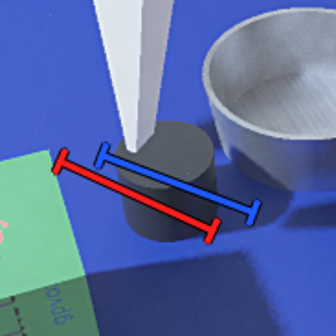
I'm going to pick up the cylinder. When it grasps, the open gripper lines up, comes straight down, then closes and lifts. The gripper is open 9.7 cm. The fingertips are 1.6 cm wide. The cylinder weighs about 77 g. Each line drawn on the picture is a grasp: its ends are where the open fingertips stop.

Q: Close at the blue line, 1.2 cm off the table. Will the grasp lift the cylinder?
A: Yes.
